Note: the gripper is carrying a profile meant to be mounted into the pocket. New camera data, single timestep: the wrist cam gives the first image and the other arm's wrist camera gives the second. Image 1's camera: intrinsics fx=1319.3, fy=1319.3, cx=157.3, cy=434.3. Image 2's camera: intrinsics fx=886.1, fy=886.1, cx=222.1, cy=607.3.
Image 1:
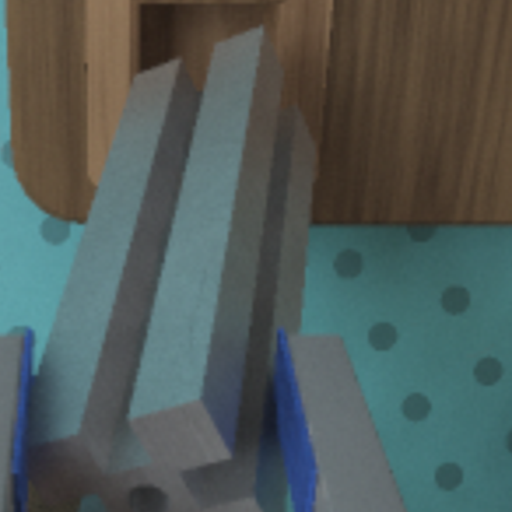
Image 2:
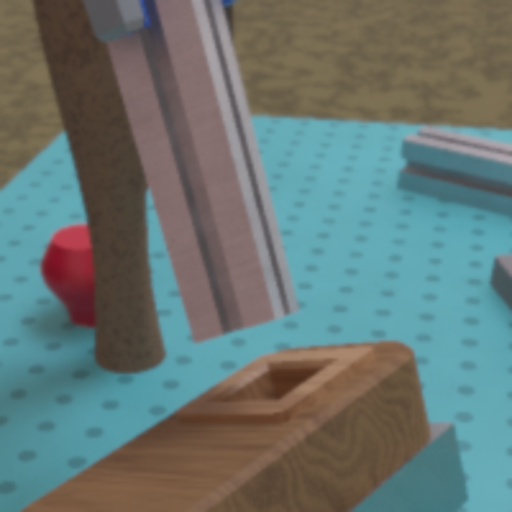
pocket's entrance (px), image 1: (206, 75)
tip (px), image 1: (225, 112)
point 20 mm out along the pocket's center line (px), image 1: (216, 121)
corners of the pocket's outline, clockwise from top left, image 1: (139, 5), (280, 7), (270, 142), (137, 141)
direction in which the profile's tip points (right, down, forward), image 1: [0.13, -0.64, 0.75]
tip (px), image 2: (248, 327)
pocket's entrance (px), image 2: (271, 380)
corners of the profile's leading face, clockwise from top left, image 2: (194, 344), (223, 333), (299, 311), (275, 319)
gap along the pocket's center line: 13.9 mm
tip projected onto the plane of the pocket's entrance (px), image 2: (264, 383)
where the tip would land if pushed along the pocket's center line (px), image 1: (218, 80)
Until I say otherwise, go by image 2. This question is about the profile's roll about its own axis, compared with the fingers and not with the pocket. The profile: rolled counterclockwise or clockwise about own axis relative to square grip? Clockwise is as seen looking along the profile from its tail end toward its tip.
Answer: counterclockwise
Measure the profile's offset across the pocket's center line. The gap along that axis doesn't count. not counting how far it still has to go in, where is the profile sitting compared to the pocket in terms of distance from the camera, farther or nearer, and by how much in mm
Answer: nearer, 0.8 mm
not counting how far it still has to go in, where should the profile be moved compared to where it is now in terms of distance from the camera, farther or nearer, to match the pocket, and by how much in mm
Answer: farther, 0.8 mm
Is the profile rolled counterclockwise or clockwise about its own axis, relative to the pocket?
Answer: counterclockwise
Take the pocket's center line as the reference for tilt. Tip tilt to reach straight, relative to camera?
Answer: 12° away from the camera.
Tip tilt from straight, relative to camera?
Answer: 12° toward the camera.
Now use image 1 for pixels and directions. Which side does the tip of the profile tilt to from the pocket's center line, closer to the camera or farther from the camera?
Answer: closer
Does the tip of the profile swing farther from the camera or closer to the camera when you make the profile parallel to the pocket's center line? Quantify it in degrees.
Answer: farther, 5°
